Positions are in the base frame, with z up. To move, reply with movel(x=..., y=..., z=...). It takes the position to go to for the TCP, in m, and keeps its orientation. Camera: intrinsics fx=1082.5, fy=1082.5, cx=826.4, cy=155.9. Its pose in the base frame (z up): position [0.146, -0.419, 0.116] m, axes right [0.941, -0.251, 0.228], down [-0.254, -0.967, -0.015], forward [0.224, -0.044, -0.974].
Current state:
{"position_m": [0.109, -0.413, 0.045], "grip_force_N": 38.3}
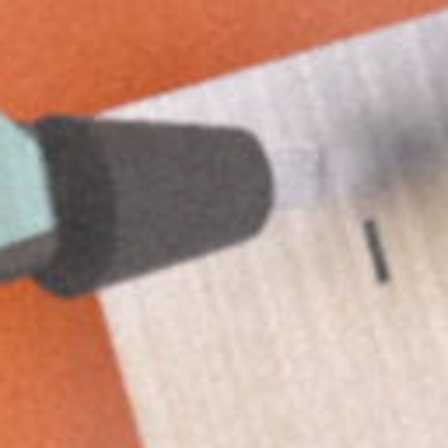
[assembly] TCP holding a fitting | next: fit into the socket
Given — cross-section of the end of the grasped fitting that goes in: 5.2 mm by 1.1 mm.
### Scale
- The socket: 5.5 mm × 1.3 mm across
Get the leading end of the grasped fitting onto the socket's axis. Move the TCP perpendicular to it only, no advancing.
movel(x=0.112, y=-0.420, z=0.046)
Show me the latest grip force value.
38.3 N
